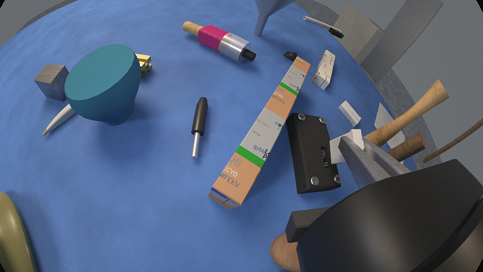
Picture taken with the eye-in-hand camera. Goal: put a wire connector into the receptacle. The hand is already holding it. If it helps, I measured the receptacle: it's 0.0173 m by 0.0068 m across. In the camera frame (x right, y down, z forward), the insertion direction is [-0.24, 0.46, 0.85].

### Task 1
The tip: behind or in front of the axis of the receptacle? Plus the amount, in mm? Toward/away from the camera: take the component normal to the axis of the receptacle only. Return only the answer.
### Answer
0.1 mm behind
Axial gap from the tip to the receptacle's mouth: 9.4 mm
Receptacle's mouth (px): (326, 157)
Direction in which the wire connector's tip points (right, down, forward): [0.00, 0.23, 0.97]
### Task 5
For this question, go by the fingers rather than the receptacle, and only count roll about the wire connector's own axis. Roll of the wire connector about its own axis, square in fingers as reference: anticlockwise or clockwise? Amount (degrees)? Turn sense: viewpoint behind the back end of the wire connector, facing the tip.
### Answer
0.0°
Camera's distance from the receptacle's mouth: 13.4 cm
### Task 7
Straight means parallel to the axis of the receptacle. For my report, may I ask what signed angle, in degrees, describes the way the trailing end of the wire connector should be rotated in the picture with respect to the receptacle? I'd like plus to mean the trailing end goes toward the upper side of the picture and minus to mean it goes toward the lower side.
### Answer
+8.4°
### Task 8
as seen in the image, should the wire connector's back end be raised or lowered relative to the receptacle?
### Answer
it should be raised.
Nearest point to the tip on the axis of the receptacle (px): (333, 152)
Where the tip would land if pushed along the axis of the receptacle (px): (326, 157)
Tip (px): (334, 152)
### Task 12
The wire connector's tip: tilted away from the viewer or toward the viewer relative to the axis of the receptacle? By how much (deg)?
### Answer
18.7° away
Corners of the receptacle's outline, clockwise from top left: (320, 146), (326, 146), (331, 167), (325, 168)
